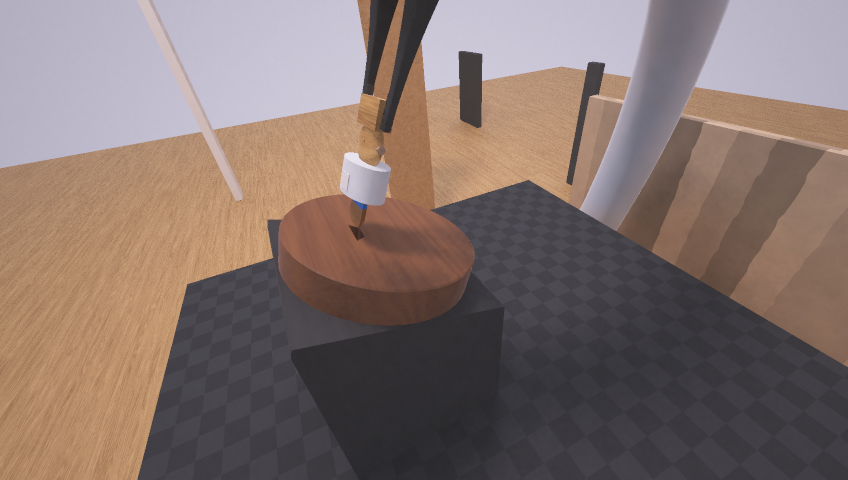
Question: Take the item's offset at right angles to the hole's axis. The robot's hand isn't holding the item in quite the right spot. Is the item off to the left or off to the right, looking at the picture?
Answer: It's off to the left.

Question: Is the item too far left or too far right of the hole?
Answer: left

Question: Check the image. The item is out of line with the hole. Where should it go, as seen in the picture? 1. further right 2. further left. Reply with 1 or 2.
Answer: 1

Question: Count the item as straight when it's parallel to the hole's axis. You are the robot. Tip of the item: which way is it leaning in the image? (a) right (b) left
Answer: b

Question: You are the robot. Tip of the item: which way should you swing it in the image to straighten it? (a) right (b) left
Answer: a

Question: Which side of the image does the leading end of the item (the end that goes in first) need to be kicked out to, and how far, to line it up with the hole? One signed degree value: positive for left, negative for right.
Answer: -2°

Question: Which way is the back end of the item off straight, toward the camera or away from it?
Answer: Away from the camera, by 4°.

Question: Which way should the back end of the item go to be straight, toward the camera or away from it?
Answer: Toward the camera, by 4°.

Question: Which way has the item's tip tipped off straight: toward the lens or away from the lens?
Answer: Toward the lens, by 4°.
